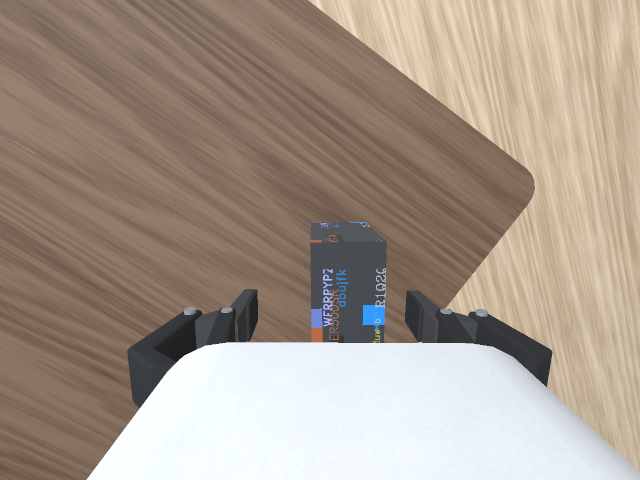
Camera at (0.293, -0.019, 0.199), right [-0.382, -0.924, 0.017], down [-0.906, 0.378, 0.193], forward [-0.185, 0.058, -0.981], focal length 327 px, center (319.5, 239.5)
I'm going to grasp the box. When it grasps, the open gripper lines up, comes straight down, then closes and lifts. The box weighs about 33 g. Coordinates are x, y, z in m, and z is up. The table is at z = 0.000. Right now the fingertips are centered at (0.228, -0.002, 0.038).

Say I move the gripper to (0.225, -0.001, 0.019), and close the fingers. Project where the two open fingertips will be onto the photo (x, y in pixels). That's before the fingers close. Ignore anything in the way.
(263, 297) and (395, 298)

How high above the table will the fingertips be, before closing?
0.019 m

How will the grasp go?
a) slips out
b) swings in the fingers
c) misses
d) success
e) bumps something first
d

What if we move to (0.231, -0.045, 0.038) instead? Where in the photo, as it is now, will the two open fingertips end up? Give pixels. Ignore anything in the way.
(330, 268) and (480, 269)

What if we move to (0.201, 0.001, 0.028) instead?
(274, 342) and (410, 343)

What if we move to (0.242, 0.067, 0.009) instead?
(152, 308) and (279, 309)

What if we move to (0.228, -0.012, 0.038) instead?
(275, 298) and (423, 298)
